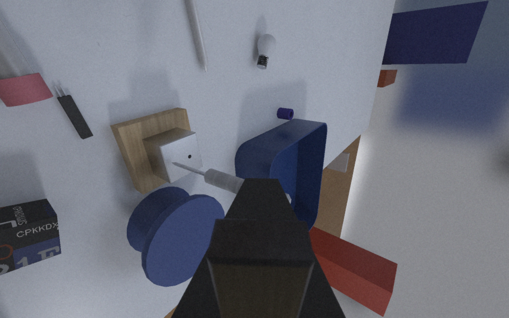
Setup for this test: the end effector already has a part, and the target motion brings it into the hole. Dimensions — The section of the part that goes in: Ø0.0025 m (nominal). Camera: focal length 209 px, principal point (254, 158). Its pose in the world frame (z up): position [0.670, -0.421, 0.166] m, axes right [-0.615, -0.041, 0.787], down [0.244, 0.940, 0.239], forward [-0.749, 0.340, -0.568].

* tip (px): (171, 162)
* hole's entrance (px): (189, 156)
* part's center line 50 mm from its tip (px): (232, 184)
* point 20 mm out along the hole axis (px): (207, 163)
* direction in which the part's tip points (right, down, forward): [-0.89, -0.25, 0.38]
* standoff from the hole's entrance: 1.2 mm
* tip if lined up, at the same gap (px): (190, 156)
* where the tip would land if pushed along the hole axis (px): (170, 162)
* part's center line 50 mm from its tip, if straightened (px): (221, 184)
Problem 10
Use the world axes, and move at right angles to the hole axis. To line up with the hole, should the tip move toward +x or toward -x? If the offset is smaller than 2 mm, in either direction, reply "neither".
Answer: -x
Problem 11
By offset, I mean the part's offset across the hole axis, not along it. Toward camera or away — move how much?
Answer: 13.0 mm away from the camera.
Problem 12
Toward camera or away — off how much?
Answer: 13.0 mm toward the camera.
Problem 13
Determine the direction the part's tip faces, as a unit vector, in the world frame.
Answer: [0.20, -0.07, -0.98]
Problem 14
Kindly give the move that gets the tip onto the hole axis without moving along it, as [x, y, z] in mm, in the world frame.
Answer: [-15.7, -0.1, 0.0]
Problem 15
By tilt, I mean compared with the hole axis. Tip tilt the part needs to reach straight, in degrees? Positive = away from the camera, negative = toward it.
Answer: +12°
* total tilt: 12 deg
